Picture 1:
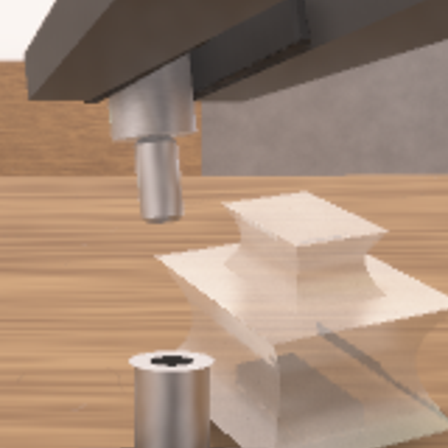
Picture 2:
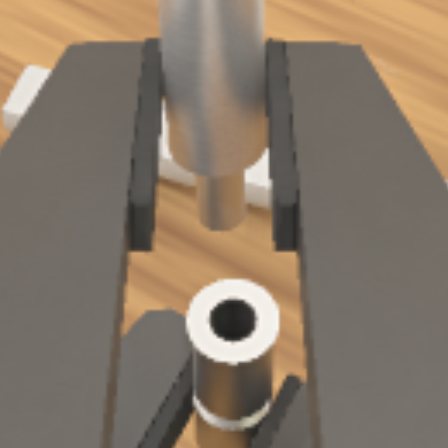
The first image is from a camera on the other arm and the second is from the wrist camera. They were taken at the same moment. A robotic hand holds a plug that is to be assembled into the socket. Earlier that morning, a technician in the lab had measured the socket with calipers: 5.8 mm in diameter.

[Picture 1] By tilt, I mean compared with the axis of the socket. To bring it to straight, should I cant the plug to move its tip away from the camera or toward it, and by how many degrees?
Tip away from the camera, 5°
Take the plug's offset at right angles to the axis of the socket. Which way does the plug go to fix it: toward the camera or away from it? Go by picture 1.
Away from the camera, 0.7 mm.
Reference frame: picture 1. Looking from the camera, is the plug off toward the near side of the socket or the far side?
Near side
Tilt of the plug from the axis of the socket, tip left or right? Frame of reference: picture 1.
Right
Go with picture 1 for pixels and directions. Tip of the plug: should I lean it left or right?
Left.
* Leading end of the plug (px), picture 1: [163, 222]
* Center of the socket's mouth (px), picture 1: [171, 361]
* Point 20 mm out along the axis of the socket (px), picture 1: [171, 207]
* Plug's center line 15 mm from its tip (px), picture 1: [151, 105]
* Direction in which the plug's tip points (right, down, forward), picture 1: [0.10, 0.99, 0.00]
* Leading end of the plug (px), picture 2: [222, 218]
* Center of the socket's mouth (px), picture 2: [233, 320]
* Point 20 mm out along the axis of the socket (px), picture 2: [233, 206]
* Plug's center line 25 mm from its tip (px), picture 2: [212, 35]
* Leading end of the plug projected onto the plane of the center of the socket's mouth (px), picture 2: [222, 320]
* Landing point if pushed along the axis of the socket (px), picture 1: [163, 362]
